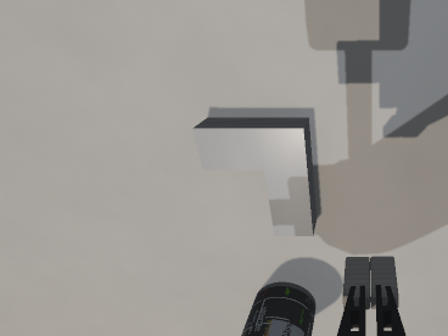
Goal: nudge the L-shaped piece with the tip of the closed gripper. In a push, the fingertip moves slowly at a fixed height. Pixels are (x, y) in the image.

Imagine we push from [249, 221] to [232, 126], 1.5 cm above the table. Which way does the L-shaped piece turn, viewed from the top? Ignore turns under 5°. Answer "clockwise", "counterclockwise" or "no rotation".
clockwise

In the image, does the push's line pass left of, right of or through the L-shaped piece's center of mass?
Left of it

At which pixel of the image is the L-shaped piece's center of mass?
[273, 168]

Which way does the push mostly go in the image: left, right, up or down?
up
